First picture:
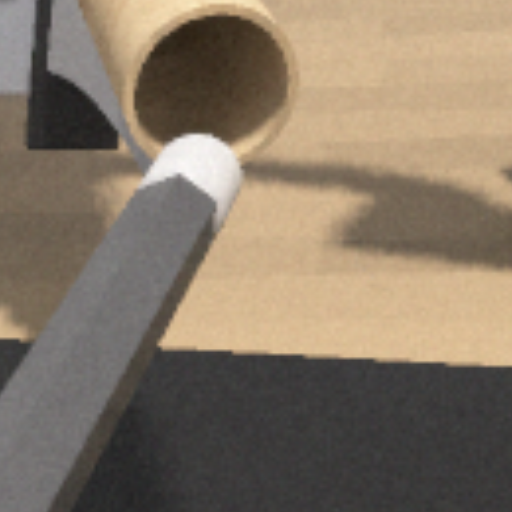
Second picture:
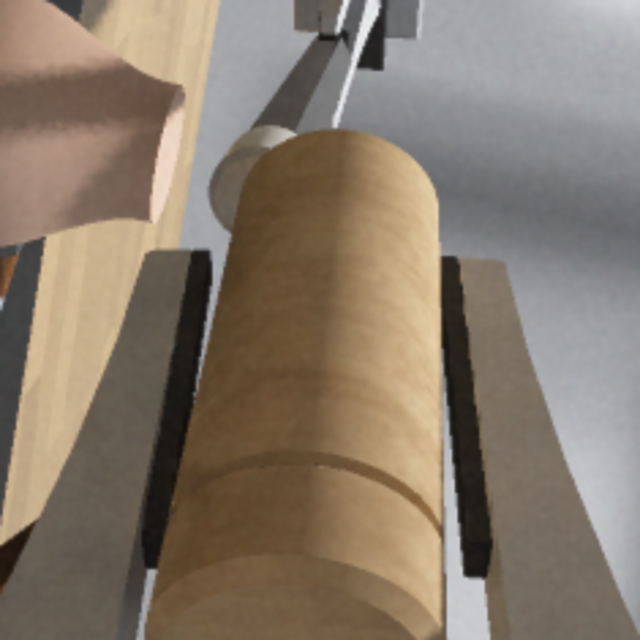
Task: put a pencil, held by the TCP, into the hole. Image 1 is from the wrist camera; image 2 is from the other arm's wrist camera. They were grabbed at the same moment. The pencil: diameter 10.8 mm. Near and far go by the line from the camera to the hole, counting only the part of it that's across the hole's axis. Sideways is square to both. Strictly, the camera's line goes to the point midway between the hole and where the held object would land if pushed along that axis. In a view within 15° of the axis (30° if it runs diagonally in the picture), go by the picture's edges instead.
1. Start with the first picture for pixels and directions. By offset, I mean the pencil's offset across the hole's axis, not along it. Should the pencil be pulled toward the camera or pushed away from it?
pulled
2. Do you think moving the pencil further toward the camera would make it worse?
No
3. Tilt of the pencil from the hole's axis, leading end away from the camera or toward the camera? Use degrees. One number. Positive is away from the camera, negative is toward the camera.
12
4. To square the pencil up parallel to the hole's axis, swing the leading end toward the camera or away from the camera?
Toward
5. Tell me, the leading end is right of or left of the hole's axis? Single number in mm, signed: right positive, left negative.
-5.6
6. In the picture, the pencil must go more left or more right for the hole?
More right
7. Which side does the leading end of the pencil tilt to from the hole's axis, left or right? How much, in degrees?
Right, 18°
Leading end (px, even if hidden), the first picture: (198, 175)
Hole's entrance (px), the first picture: (211, 91)
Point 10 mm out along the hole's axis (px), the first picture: (226, 120)
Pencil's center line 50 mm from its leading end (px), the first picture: (98, 343)
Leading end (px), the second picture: (256, 196)
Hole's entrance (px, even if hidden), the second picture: (338, 214)
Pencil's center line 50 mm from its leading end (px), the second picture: (296, 119)
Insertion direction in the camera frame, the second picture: [-0.07, 0.58, -0.82]
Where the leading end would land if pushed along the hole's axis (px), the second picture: (252, 216)
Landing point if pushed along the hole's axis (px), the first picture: (193, 164)
